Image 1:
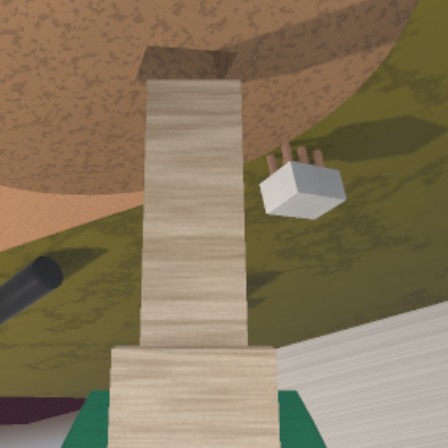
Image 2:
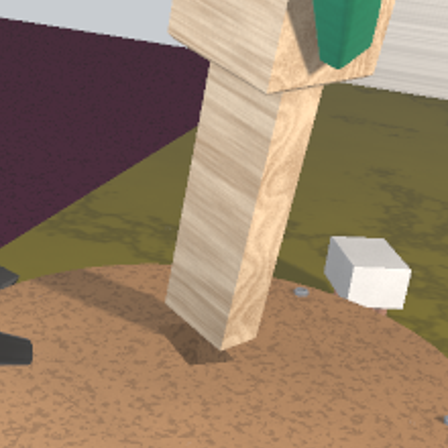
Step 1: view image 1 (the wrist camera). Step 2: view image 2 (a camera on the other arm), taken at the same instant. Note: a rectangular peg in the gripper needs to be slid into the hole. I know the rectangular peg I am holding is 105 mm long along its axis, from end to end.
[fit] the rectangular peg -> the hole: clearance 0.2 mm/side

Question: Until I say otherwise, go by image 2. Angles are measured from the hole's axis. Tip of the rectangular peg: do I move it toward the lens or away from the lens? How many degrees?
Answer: Toward the lens, 10°

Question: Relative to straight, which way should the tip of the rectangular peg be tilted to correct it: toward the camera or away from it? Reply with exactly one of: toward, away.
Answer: toward

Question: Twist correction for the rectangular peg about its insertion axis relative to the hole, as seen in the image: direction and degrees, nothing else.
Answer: clockwise 18°

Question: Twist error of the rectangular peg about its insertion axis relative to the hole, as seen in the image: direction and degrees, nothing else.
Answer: counterclockwise 18°

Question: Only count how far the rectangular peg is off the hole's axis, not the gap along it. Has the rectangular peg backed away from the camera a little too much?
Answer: Yes

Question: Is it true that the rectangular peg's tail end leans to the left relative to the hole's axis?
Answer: No

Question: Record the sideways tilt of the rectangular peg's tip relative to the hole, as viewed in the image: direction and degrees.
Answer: Left, 5°

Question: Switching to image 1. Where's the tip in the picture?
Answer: (193, 96)

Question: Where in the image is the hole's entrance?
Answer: (185, 67)

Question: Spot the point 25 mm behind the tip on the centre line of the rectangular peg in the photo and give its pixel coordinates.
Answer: (193, 180)

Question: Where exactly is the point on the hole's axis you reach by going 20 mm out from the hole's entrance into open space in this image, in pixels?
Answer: (200, 136)

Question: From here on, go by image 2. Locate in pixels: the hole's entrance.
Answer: (194, 342)

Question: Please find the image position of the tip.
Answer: (209, 320)

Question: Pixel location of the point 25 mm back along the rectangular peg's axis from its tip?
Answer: (227, 241)

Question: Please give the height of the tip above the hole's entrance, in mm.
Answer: 4.9

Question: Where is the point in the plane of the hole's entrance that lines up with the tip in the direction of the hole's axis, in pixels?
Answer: (207, 336)

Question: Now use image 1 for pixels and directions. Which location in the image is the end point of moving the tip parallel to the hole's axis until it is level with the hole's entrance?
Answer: (190, 80)
